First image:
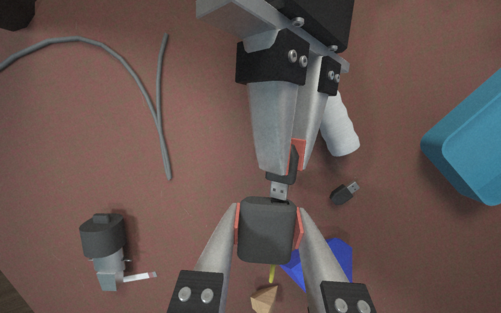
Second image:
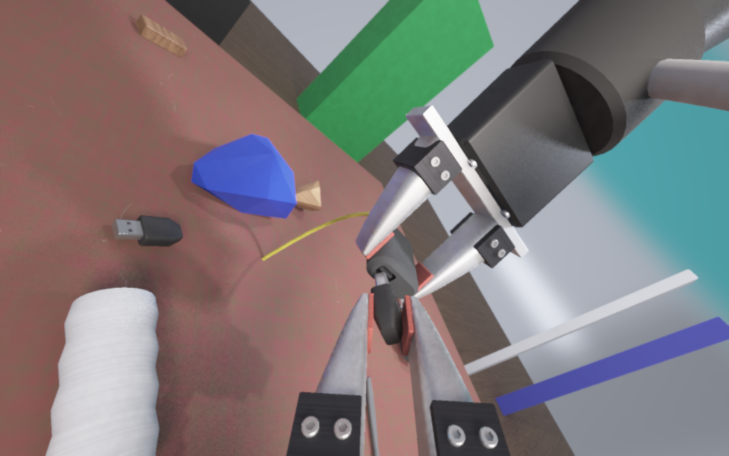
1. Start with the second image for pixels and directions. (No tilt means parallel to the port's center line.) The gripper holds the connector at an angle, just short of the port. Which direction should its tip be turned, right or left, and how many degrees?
Right, 5 degrees
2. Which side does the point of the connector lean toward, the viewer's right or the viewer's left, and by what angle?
The viewer's left, 5°
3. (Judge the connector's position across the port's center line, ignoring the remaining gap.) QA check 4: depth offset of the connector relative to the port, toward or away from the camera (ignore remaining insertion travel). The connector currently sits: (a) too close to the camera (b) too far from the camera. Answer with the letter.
b
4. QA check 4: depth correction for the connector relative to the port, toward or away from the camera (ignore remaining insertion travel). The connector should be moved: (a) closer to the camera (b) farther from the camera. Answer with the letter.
a
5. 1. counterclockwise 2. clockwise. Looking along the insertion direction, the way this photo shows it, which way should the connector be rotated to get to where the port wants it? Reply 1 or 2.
1
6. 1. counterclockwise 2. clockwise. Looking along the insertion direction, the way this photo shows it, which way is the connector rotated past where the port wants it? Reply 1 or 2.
2
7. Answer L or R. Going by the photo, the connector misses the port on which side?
L
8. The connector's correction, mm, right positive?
1.9 mm
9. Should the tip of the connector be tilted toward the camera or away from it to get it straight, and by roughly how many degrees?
Toward the camera, 3°
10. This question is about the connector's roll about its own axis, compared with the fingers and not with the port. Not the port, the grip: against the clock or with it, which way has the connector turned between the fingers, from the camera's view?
against
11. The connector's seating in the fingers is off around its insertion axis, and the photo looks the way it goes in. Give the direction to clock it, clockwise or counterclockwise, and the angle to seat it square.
clockwise, 22°
